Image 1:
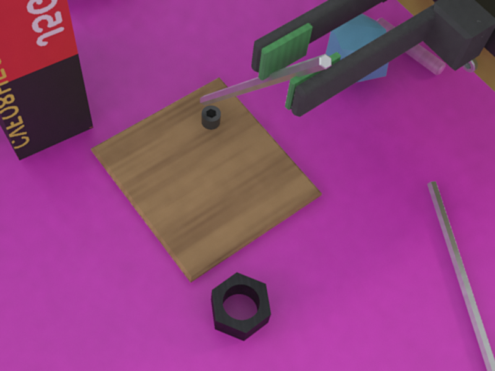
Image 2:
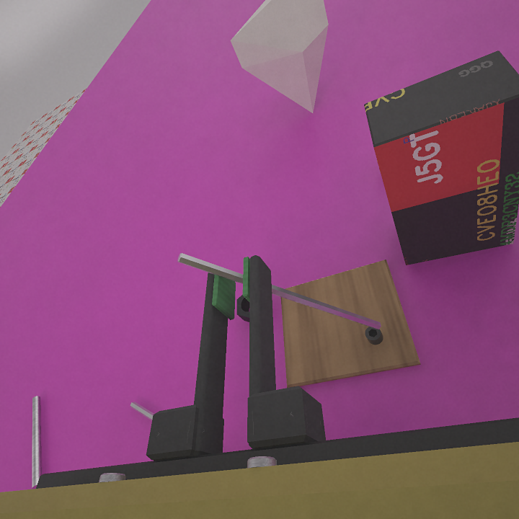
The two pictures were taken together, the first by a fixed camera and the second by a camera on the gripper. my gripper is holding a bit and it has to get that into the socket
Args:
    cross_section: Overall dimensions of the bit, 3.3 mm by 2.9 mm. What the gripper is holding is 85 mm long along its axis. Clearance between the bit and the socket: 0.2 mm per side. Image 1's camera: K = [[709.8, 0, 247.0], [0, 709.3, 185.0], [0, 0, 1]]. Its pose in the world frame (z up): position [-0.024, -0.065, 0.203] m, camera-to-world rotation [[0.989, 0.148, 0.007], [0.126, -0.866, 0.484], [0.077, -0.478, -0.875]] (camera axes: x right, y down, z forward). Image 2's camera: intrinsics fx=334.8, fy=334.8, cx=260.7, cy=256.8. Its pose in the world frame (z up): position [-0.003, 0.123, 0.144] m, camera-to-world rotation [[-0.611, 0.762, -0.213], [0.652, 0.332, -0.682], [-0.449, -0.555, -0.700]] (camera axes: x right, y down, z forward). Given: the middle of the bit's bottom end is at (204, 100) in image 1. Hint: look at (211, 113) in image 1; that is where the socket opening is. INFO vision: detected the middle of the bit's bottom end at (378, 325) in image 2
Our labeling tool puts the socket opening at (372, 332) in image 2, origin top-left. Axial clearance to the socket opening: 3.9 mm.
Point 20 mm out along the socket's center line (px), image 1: (213, 76)
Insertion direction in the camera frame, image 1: [-0.08, 0.48, 0.87]
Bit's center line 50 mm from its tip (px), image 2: (274, 290)
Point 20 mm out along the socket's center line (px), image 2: (361, 311)
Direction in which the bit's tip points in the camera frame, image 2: [0.86, 0.33, 0.38]
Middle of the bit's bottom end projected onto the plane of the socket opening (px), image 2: (380, 329)
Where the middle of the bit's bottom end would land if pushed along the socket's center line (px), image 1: (203, 107)
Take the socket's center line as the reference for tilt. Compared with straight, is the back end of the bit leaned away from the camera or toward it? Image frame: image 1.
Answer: Toward the camera
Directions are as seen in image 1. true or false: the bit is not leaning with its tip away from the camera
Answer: false
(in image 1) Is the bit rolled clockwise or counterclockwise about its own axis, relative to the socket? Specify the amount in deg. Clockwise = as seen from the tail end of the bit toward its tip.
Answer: Unclear from this view: probably between 25° clockwise and 4° counterclockwise. I'd look again from closer, or from another side.
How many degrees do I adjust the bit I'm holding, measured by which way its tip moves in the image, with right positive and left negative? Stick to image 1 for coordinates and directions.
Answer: 18°
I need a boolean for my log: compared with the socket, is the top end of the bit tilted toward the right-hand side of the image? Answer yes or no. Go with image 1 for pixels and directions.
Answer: yes
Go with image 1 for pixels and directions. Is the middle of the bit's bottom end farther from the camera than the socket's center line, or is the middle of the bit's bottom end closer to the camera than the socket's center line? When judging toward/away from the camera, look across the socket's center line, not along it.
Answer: Farther
